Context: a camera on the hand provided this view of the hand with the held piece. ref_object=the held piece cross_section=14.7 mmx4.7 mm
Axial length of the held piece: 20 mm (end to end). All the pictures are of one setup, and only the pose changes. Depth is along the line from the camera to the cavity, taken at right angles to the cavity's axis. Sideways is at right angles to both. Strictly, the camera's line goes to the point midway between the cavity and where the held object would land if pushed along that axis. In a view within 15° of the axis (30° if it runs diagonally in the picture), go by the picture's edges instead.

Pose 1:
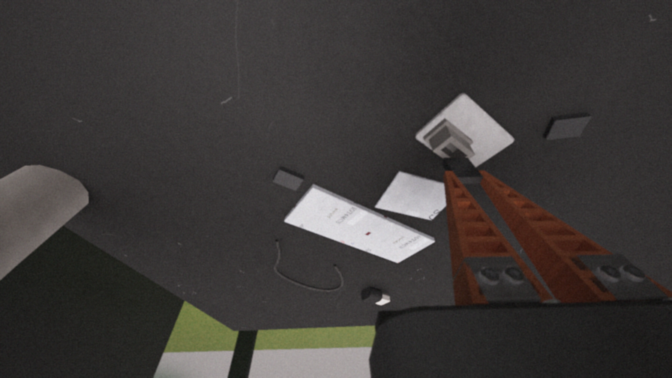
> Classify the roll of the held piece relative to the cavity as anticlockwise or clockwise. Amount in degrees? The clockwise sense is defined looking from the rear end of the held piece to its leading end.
anticlockwise, 34°
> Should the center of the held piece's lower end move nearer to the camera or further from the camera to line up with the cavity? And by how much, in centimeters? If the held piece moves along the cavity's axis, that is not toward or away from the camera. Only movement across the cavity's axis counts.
nearer, 0.04 cm
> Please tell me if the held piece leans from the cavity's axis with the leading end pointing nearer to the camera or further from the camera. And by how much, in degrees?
further, 5°
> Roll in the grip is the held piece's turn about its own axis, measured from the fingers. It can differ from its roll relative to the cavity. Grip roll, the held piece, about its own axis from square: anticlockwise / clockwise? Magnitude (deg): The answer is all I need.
0°
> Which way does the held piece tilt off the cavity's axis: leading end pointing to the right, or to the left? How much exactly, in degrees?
left, 7°
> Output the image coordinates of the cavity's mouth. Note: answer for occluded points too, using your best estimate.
(454,152)
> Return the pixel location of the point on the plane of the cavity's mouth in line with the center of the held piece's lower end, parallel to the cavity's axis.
(451,154)

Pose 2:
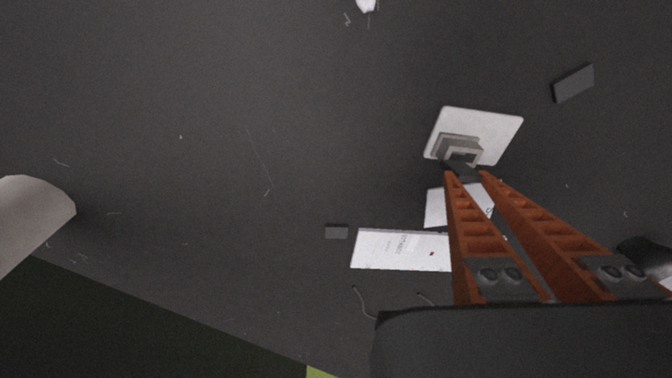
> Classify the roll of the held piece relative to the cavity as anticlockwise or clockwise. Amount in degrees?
0°
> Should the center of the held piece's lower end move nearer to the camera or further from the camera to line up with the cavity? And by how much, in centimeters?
further, 0.95 cm
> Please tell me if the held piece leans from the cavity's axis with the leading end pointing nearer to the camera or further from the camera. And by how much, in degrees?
further, 1°
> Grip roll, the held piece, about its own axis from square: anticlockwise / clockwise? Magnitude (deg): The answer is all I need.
clockwise, 8°
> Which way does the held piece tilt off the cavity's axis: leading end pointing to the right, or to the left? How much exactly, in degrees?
left, 11°
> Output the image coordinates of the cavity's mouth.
(462,157)
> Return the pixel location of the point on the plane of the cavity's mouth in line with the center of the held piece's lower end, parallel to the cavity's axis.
(444,155)

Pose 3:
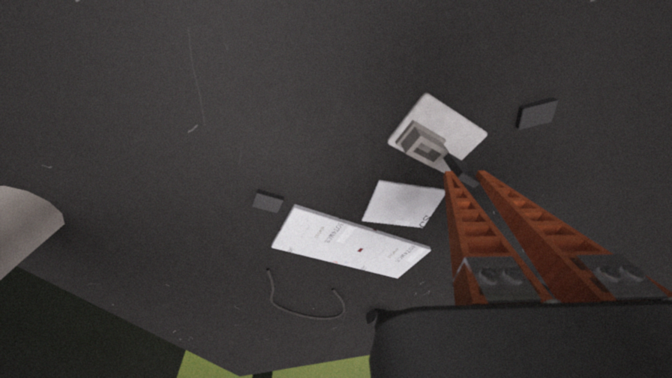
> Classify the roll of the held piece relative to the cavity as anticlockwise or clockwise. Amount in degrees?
clockwise, 1°
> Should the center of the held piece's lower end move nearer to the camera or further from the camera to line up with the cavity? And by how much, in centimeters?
nearer, 1.22 cm
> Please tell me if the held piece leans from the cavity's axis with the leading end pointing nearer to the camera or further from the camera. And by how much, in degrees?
0°
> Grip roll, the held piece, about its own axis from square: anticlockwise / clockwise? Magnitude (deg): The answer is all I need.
clockwise, 30°
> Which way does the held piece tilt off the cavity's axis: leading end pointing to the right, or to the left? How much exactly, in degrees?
0°
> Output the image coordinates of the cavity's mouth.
(427,152)
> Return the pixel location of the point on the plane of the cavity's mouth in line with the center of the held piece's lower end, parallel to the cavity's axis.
(451,156)

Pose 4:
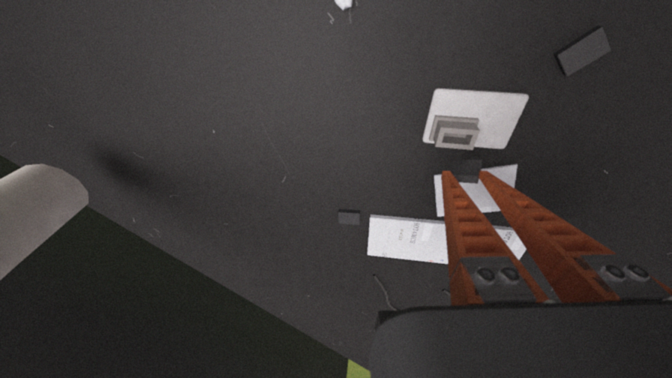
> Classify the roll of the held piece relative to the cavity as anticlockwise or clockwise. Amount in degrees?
anticlockwise, 16°
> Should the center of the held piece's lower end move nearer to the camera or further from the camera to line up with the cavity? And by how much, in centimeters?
nearer, 0.86 cm
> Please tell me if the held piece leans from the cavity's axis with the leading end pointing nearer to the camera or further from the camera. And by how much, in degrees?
further, 14°
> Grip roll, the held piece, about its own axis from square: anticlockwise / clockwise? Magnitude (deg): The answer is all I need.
anticlockwise, 15°
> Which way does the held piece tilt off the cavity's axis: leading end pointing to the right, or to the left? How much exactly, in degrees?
right, 16°
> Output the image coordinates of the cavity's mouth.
(457,138)
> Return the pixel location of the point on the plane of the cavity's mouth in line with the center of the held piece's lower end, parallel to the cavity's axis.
(461,149)

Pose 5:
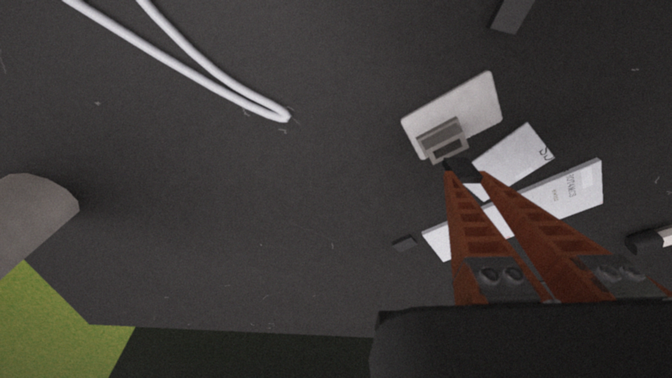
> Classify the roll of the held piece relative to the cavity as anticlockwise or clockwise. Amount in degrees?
clockwise, 34°
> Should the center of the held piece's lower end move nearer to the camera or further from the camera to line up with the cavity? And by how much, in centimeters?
nearer, 0.27 cm
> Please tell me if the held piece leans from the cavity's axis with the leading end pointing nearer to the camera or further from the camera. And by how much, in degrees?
further, 1°
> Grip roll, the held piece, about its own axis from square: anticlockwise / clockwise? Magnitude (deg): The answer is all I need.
0°
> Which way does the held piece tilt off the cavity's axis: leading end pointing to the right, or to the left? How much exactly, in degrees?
left, 1°
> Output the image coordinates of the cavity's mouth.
(447,149)
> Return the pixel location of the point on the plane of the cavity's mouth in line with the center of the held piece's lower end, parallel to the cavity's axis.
(448,152)

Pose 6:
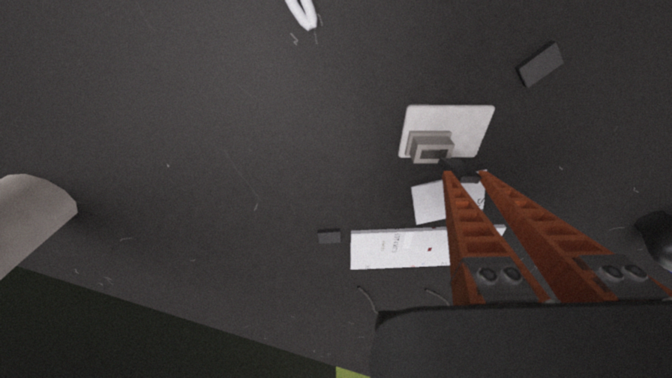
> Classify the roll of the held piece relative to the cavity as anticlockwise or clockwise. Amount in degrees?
clockwise, 13°
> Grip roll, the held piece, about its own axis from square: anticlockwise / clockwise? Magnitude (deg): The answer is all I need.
clockwise, 13°
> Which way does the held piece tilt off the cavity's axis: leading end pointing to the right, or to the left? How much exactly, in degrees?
left, 13°
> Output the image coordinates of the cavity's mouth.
(433,154)
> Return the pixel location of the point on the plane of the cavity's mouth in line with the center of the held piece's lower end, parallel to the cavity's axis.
(441,152)

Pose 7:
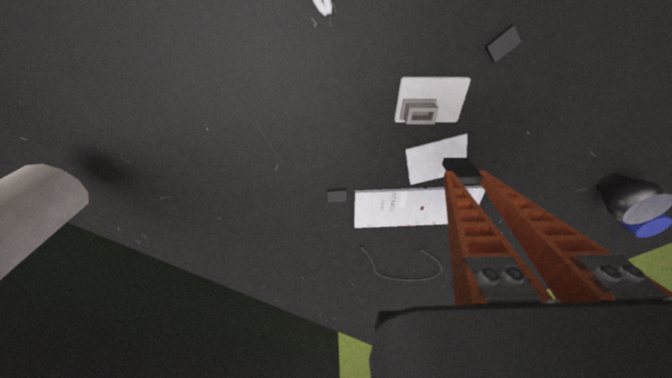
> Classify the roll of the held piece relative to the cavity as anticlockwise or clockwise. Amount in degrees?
0°
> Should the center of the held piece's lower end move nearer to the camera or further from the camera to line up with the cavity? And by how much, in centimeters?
0.00 cm
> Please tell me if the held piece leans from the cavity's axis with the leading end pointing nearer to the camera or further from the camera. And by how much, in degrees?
0°
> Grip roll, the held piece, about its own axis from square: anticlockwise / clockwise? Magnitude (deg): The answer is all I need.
0°
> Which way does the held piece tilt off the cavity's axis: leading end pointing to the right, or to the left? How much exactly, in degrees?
0°
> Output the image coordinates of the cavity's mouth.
(422,116)
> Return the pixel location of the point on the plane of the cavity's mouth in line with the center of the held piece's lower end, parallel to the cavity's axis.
(422,116)
